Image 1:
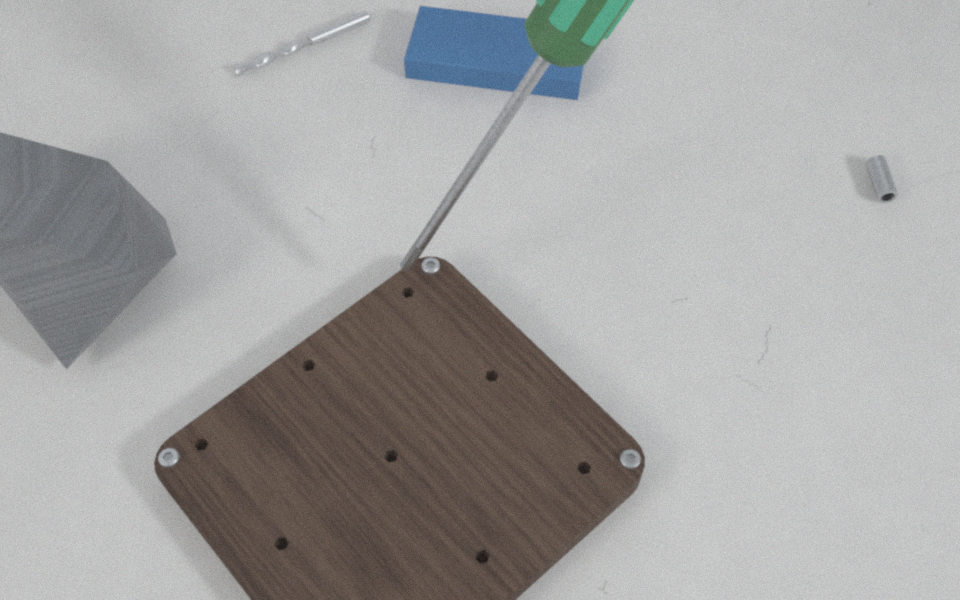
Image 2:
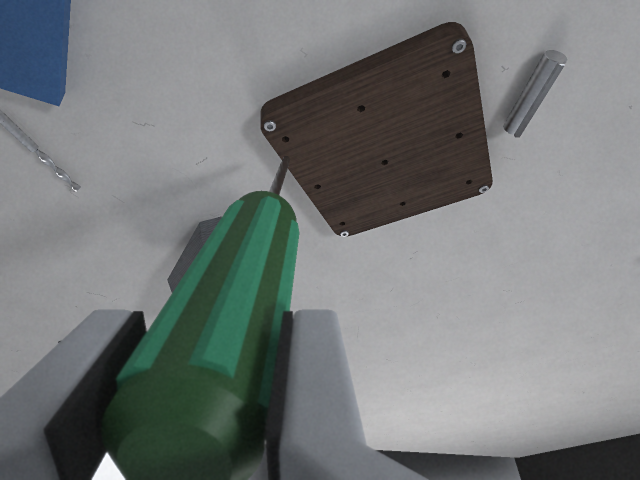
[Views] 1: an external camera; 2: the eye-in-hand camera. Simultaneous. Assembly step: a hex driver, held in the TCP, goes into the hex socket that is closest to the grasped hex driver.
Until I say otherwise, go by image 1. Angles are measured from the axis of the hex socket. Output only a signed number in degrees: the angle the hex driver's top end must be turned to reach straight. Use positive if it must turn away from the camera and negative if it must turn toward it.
-10
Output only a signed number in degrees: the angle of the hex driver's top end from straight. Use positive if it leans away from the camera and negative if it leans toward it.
10
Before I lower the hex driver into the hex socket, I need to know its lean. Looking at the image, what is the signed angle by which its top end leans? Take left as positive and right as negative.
-31°
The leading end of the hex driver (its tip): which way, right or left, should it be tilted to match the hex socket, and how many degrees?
Right, 31°
